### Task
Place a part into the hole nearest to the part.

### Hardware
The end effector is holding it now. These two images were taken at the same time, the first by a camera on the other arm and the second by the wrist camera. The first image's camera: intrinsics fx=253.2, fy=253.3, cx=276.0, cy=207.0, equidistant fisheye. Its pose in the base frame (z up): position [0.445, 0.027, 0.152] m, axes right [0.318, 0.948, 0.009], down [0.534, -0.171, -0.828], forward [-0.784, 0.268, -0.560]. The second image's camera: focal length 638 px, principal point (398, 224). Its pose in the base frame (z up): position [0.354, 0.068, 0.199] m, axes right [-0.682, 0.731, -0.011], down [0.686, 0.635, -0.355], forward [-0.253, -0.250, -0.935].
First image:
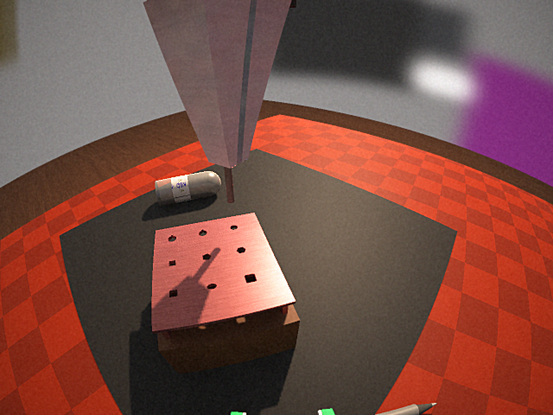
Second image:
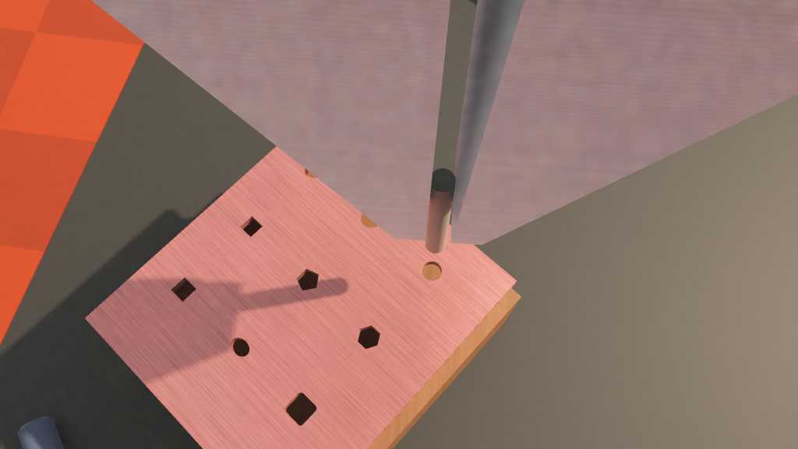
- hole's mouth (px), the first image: (233, 227)
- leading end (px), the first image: (231, 201)
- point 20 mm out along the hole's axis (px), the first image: (231, 201)
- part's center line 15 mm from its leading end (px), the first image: (228, 179)
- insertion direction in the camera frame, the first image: [-0.01, 0.83, 0.56]
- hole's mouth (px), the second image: (431, 270)
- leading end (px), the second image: (435, 243)
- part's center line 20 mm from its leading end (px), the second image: (439, 208)
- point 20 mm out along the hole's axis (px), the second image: (435, 243)
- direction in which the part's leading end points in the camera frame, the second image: [0.02, 0.35, 0.94]
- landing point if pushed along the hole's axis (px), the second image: (431, 270)
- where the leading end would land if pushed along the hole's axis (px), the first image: (233, 227)
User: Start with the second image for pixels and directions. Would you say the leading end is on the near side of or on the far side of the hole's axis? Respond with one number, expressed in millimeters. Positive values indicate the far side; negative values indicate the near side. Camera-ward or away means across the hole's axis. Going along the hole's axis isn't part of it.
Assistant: 0.0
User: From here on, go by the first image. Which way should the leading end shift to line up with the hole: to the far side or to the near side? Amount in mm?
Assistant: 0.0 mm
